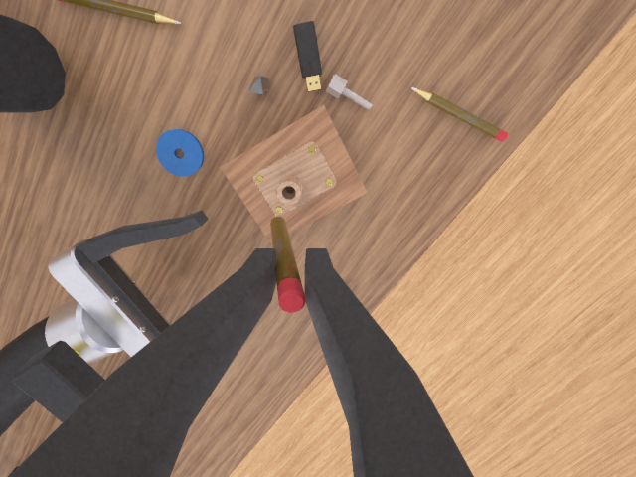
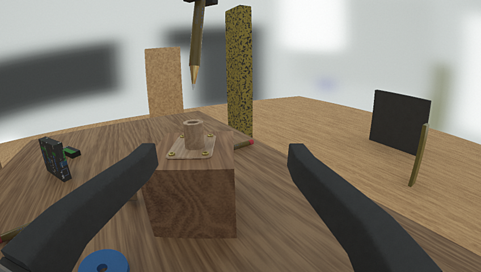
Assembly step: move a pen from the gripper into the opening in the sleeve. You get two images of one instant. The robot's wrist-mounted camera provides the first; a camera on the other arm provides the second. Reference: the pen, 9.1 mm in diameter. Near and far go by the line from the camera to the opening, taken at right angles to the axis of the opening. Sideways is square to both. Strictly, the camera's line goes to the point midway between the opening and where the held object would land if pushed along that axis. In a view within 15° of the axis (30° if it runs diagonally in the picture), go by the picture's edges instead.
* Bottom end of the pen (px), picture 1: (276, 214)
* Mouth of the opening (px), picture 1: (288, 193)
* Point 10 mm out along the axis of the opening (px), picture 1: (287, 196)
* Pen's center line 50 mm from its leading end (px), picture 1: (281, 243)
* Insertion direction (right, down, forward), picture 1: [0.00, -0.37, 0.93]
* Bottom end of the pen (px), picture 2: (193, 90)
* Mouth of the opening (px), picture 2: (192, 121)
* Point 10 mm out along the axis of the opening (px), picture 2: (191, 110)
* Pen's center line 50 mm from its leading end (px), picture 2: (197, 29)
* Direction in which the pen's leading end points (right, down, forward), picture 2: [-0.05, 0.99, 0.16]
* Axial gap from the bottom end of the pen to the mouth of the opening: 28.3 mm
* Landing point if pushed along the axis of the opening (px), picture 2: (195, 124)
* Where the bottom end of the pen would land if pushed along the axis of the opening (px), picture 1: (281, 202)
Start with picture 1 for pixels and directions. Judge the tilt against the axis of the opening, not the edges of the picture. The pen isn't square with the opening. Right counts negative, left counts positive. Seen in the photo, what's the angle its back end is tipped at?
-9.2°
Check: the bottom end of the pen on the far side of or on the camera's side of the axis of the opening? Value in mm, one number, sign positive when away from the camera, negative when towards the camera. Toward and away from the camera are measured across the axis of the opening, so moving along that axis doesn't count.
9.0
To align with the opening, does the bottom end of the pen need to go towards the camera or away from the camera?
Towards
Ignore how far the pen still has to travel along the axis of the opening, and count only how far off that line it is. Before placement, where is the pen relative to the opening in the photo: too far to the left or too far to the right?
It's too far to the left.
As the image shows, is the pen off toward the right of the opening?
No
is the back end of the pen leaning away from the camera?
no
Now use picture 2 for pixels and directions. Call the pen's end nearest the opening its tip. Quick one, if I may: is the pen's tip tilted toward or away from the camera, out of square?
Toward
